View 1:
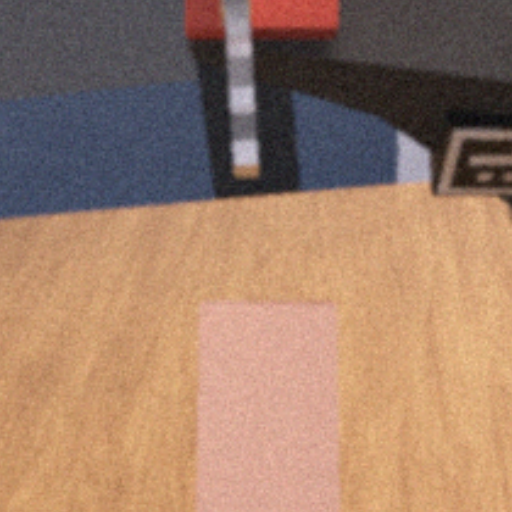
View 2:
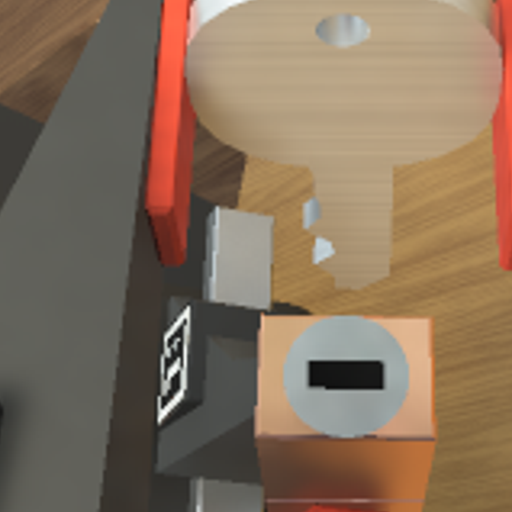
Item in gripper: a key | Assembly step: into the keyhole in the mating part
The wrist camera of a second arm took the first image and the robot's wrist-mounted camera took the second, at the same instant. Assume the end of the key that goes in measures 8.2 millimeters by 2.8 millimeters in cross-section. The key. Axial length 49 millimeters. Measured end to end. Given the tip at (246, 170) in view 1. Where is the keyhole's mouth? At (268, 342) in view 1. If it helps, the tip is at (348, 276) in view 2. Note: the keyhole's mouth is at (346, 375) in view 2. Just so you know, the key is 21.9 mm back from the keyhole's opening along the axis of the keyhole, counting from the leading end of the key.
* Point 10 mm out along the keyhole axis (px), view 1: (268, 262)
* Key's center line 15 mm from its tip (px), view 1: (239, 58)
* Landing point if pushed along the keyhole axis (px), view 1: (245, 342)
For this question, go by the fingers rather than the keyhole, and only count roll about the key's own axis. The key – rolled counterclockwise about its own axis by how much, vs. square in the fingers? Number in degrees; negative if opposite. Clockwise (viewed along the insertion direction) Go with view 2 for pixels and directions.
0
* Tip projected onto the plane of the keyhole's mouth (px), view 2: (346, 353)
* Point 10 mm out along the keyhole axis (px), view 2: (346, 343)
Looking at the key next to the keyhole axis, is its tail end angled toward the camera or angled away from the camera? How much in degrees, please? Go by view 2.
3° away
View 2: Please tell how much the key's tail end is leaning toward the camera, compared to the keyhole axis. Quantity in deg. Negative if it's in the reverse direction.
-3
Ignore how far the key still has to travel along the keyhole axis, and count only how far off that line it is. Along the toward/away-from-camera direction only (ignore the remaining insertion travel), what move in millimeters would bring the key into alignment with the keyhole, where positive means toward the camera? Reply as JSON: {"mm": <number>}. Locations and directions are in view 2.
{"mm": 2.6}
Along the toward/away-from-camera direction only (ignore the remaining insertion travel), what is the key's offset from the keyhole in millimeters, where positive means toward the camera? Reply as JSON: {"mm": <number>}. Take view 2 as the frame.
{"mm": -2.6}
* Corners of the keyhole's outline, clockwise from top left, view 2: (307, 360), (385, 361), (385, 389), (307, 388)
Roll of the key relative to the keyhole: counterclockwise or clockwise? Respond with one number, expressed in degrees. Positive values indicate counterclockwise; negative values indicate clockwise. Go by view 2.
0
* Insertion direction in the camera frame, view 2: [0.01, 0.53, 0.85]
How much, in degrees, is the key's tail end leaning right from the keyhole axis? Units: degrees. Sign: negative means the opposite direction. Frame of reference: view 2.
-1
